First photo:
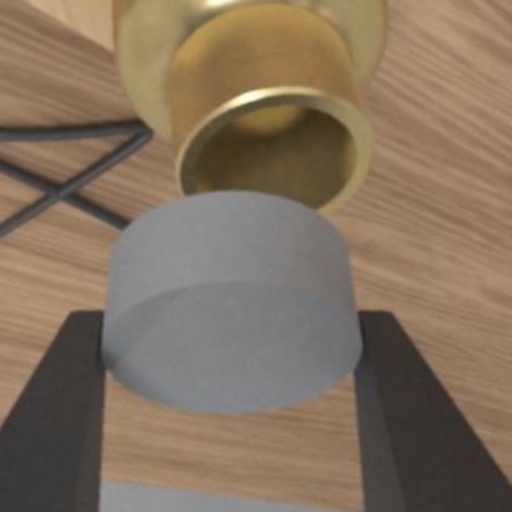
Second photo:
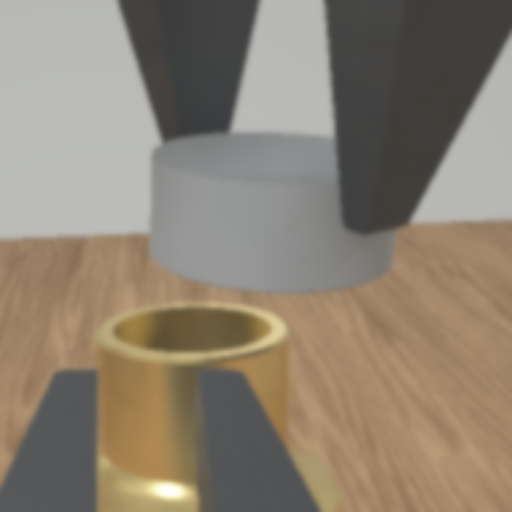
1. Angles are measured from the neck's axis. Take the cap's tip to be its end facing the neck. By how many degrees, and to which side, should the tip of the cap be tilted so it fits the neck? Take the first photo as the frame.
5° to the left

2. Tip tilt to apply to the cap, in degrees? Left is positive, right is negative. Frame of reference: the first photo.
+5°

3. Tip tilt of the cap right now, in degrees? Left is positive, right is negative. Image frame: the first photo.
-5°

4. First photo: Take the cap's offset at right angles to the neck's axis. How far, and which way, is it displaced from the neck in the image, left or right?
8 mm left

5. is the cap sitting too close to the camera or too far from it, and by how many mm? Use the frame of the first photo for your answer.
too far from the camera, 6 mm

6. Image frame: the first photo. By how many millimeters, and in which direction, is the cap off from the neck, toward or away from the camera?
6 mm away from the camera
